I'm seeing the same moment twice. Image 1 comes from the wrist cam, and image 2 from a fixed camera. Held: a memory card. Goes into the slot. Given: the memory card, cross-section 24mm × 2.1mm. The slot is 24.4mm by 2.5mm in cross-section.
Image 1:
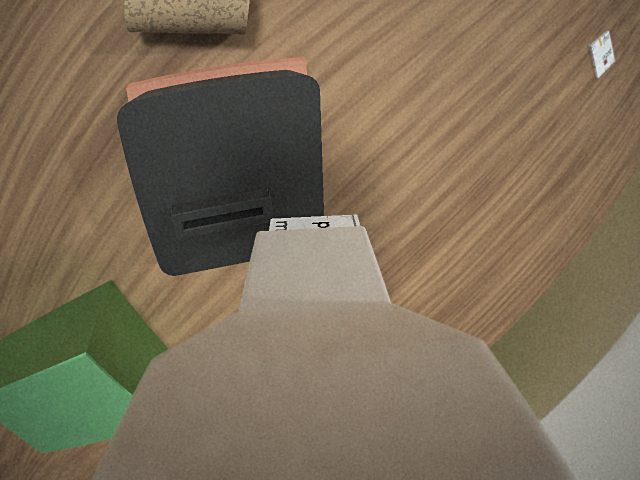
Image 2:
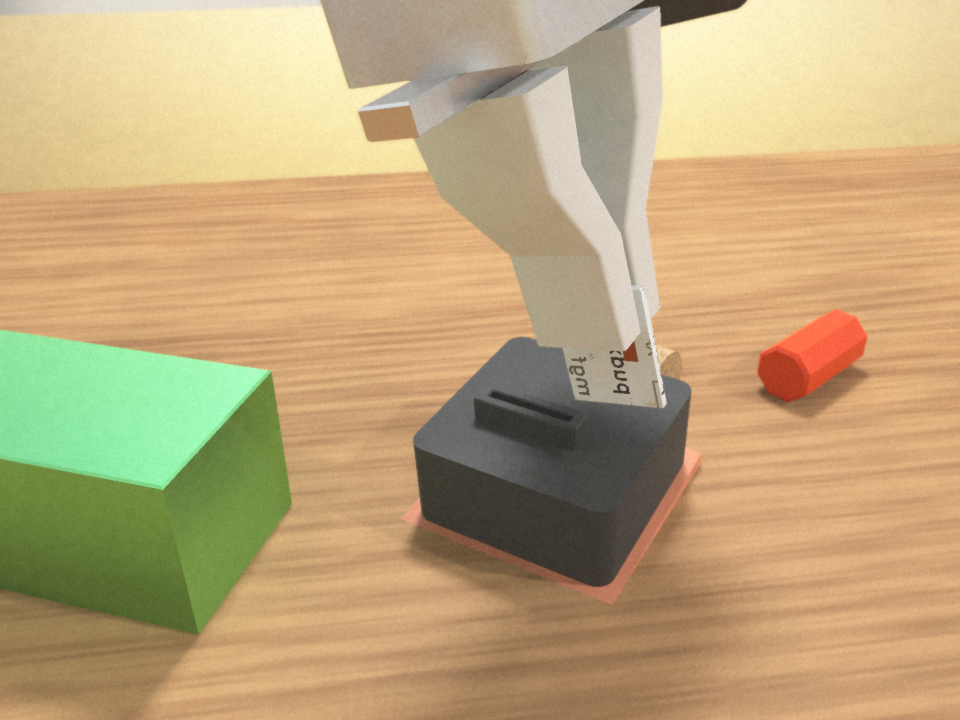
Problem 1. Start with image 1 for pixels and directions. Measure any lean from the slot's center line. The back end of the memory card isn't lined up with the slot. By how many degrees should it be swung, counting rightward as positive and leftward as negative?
+14°

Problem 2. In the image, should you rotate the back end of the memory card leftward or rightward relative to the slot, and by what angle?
Rightward, 14°

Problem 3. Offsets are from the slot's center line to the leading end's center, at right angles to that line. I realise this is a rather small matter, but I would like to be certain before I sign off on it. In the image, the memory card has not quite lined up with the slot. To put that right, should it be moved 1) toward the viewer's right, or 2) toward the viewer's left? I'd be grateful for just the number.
2

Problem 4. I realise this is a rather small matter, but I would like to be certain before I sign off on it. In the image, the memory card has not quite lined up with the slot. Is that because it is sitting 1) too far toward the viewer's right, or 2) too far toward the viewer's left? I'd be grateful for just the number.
1
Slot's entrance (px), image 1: [222, 218]
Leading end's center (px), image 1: [314, 219]
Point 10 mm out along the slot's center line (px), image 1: [223, 236]
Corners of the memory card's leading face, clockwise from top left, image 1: [270, 218], [357, 214], [356, 220], [271, 224]
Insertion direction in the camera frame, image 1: [-0.30, -0.51, 0.80]
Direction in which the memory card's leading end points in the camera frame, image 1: [-0.07, -0.55, 0.83]
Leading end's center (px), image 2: [619, 402]
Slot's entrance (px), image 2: [530, 405]
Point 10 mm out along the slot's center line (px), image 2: [529, 374]
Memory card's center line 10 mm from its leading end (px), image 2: [612, 367]
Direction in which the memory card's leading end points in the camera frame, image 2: [0.25, 0.85, 0.46]
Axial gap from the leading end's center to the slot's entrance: 10 mm
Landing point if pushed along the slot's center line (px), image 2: [618, 433]
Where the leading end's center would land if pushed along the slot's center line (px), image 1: [305, 204]

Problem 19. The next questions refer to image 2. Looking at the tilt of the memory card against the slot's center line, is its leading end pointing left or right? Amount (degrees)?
Right, 13 degrees

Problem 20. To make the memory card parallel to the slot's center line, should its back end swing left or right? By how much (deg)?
Right, 13 degrees
